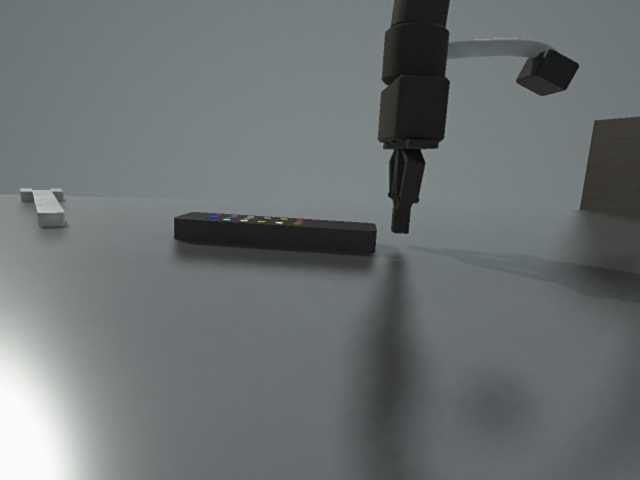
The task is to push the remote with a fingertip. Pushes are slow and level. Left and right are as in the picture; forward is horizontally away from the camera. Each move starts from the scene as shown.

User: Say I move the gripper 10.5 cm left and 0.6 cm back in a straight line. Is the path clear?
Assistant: No

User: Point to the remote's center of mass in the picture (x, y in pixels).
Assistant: (277, 231)

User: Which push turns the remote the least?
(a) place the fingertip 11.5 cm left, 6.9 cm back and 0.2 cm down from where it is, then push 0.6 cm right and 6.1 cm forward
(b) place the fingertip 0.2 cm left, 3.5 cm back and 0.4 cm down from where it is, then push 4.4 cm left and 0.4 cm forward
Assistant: (b)

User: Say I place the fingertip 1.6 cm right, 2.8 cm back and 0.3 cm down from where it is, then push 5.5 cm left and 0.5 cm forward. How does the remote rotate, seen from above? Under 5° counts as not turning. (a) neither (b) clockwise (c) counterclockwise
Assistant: a

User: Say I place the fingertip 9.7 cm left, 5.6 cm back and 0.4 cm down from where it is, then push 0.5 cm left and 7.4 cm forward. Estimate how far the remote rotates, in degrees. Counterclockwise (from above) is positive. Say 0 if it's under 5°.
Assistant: 35

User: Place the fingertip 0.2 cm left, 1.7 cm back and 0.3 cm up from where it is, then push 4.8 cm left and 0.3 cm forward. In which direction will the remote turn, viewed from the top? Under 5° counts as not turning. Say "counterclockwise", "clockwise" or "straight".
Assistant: straight

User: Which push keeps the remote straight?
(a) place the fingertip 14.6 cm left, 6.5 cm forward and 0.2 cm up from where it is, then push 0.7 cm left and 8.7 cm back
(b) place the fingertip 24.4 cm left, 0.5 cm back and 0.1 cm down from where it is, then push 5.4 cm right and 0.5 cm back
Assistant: (b)

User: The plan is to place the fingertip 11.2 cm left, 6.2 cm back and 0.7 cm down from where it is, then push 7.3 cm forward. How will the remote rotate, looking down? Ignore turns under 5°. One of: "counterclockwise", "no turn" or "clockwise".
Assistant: counterclockwise
